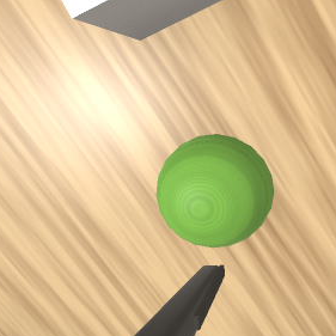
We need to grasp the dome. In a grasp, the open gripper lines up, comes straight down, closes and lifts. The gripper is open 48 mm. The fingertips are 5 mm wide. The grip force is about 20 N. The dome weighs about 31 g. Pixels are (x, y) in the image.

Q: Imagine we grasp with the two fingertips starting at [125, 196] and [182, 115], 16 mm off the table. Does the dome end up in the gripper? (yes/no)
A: no
